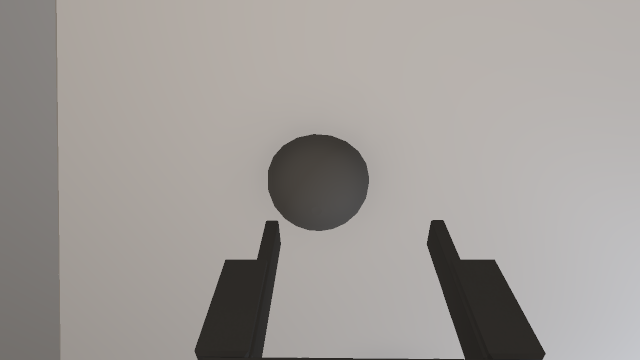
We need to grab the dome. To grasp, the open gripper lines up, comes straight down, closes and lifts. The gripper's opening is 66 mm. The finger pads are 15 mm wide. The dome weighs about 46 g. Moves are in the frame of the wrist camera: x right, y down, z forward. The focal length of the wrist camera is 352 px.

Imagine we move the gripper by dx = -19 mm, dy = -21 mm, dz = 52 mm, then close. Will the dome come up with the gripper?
No.
